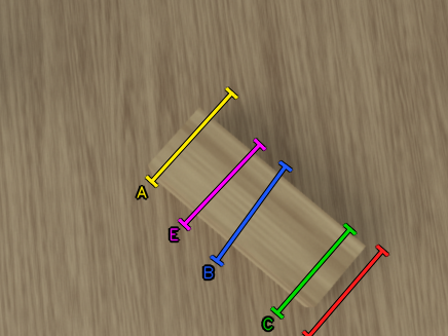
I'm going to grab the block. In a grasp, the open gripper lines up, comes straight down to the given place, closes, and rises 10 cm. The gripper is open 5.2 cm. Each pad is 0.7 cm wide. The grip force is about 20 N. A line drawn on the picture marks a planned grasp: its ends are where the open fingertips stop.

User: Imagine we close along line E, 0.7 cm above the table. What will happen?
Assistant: It's held firmly, and lifts cleanly.
